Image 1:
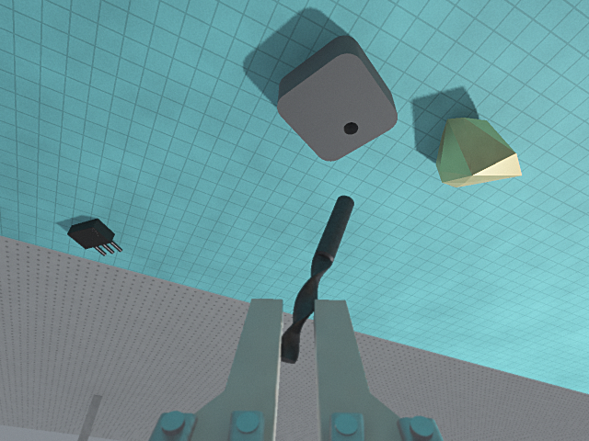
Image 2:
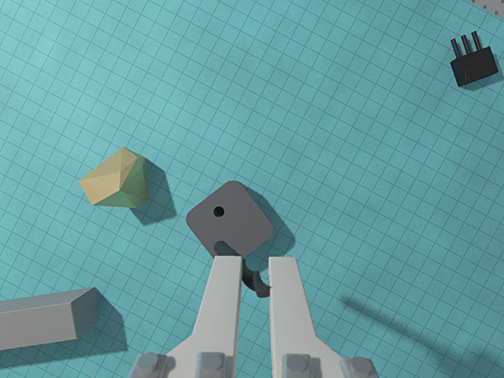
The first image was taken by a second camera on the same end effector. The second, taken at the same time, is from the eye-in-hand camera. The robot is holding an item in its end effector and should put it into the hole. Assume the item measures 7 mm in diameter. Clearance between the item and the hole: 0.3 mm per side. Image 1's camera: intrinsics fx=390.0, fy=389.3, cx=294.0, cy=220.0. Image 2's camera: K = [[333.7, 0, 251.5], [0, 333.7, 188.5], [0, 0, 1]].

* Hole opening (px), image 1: (350, 128)
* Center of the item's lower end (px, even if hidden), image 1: (346, 201)
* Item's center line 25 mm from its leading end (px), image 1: (327, 247)
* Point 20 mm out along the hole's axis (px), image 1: (354, 152)
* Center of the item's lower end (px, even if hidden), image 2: (220, 247)
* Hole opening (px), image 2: (218, 211)
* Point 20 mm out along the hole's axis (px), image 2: (215, 214)
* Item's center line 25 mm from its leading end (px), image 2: (232, 259)
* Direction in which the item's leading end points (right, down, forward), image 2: [-0.31, -0.04, 0.95]
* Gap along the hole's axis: 66.0 mm
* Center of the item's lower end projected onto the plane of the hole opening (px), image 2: (230, 228)
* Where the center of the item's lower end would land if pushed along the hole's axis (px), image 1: (337, 108)

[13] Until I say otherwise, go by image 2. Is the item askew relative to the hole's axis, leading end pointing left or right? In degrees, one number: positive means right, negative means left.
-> -18.8

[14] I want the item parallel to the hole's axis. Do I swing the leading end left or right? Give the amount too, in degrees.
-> Right, 18.8°

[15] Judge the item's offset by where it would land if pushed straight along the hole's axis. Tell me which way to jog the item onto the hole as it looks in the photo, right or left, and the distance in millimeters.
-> Left, 8.1 millimeters

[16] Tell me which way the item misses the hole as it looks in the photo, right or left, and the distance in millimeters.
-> Right, 8.1 millimeters

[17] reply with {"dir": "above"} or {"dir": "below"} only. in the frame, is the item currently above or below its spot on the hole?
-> {"dir": "below"}

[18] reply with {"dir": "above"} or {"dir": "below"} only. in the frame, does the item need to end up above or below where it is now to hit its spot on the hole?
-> {"dir": "above"}

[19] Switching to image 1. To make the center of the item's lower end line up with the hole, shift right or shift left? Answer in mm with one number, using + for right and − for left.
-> +5.8

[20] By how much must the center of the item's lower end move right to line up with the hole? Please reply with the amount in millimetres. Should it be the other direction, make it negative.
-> +5.8
